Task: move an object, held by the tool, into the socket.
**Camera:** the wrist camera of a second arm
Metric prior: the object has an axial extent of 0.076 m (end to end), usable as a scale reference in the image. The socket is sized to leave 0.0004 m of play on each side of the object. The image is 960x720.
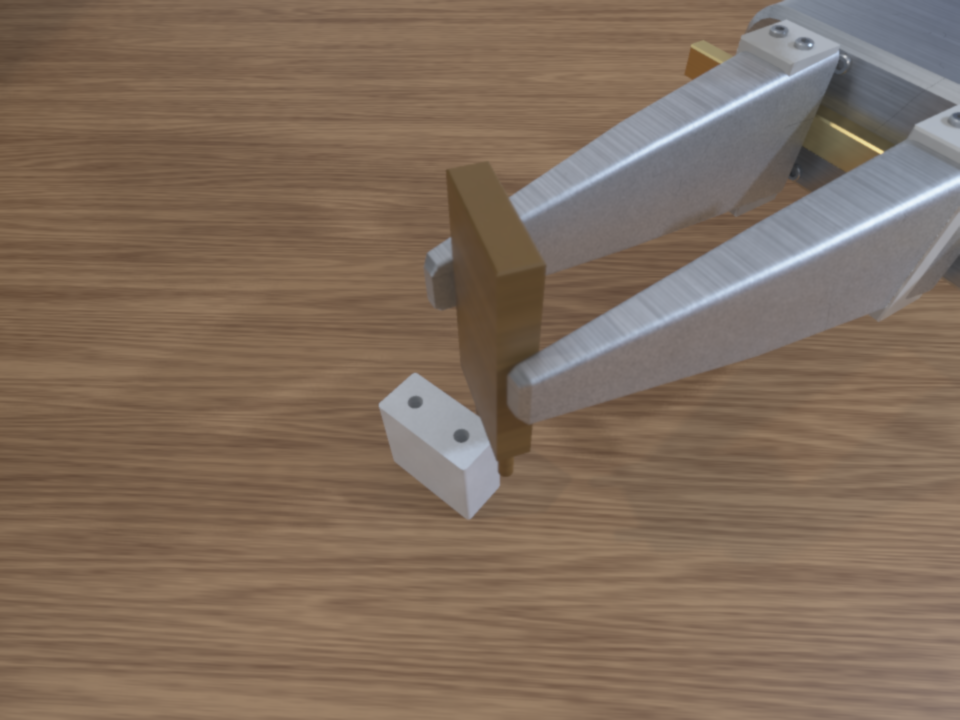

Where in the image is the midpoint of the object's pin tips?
(493, 440)
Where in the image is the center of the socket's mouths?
(437, 418)
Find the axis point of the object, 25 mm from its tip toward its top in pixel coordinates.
(493, 385)
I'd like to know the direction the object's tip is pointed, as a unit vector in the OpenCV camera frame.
[0.02, 0.62, 0.79]
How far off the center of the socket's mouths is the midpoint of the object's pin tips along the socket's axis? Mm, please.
15.5 mm
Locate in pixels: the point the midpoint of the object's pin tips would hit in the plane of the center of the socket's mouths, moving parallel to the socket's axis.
(494, 468)
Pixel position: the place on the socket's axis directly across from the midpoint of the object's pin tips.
(433, 388)
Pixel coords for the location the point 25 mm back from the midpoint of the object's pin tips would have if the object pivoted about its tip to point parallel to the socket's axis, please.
(493, 385)
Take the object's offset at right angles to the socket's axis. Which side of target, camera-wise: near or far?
Near.
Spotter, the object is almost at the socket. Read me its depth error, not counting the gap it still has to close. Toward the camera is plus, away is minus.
+18.6 mm
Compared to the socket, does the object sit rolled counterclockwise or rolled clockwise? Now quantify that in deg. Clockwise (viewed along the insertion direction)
Clockwise, 32 deg
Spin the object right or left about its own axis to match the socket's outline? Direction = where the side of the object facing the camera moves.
Right
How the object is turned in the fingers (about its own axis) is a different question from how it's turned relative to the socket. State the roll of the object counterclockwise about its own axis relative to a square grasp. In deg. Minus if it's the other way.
-13
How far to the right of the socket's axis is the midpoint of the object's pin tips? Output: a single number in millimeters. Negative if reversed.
15.3
